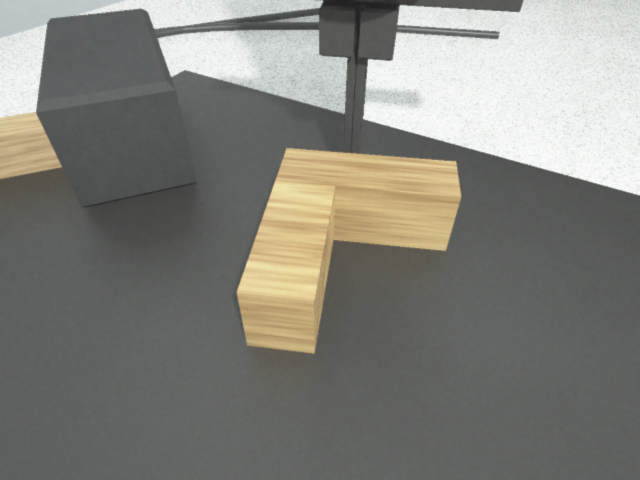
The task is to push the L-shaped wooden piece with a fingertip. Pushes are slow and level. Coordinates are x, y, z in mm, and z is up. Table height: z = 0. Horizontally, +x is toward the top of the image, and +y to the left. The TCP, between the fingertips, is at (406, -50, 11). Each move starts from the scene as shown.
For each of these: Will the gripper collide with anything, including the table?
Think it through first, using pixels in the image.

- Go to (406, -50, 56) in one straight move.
Path of the gripper's tip: (351, 155) to (357, 68)
Height above the table: 11 mm to 56 mm
Nothing is in the way.
Answer: No.

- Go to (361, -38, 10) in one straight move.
Path of the gripper's tip: (351, 155) to (328, 215)
Height above the table: 11 mm to 10 mm
After 18 mm, a finger hits the L-shaped wooden piece at (348, 187).
Answer: Yes.

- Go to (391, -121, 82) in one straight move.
Path of the gripper's tip: (351, 155) to (557, 16)
Height above the table: 11 mm to 82 mm
Nothing is in the way.
Answer: No.

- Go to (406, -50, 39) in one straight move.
Path of the gripper's tip: (351, 155) to (355, 105)
Height above the table: 11 mm to 39 mm
Nothing is in the way.
Answer: No.
